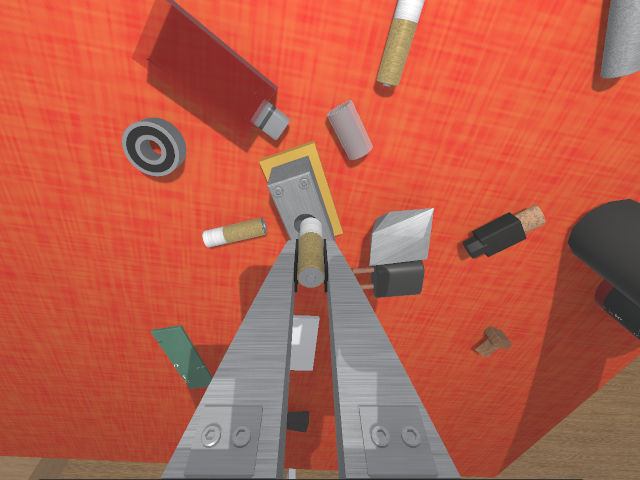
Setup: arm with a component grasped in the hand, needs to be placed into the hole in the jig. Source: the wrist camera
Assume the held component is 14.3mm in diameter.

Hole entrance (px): (305, 224)
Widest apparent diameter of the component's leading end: 22 px
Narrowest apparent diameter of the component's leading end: 19 px
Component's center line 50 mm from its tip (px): (310, 277)
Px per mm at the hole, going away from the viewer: 1.3
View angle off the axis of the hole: 29 degrees
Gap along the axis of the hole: 7 mm
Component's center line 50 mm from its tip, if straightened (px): (314, 275)
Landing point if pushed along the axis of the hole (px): (310, 221)
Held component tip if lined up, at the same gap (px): (305, 229)
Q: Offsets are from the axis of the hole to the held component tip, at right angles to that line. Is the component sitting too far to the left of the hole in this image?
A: No
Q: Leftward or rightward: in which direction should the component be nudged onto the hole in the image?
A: Leftward
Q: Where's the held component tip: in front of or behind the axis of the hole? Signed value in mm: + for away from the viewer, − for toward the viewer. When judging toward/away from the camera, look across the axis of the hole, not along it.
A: -2
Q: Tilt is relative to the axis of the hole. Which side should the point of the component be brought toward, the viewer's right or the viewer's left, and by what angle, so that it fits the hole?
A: The viewer's left, 2°
